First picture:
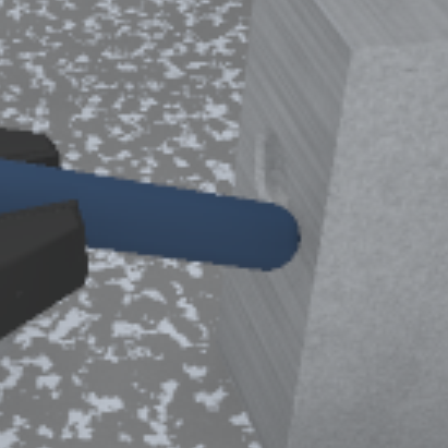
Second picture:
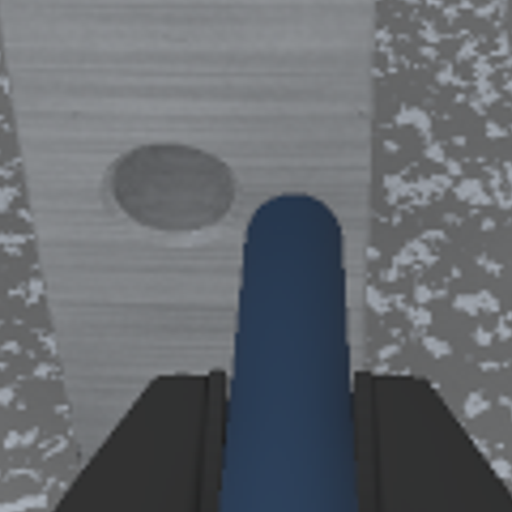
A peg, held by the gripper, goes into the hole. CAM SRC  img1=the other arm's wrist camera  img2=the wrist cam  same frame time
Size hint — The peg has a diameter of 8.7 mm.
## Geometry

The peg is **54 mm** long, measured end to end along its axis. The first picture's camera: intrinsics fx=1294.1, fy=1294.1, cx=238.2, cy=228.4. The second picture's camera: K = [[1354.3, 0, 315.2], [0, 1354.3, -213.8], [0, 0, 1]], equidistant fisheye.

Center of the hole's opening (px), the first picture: [271, 175]
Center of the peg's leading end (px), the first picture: [294, 240]
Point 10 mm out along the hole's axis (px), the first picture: [199, 183]
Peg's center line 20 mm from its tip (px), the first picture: [154, 220]
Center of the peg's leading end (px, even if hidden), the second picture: [294, 220]
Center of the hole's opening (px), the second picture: [172, 196]
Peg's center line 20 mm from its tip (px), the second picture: [292, 330]
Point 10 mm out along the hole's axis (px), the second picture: [162, 276]
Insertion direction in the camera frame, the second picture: [0.00, -0.44, 0.90]
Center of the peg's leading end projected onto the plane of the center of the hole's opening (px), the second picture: [294, 217]
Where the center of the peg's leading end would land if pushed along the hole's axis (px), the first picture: [297, 240]

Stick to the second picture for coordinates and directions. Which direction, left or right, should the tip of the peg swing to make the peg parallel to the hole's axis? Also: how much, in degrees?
1° left

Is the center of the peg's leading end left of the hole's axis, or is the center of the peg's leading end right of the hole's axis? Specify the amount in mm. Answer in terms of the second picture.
11 mm right

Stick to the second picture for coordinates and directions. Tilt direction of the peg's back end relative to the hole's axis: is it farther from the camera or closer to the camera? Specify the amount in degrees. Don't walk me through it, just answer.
19° closer

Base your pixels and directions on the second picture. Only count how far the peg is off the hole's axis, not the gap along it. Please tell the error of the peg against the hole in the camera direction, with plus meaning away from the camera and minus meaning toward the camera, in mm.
+1 mm

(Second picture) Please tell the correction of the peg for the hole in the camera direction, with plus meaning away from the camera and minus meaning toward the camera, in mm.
-1 mm
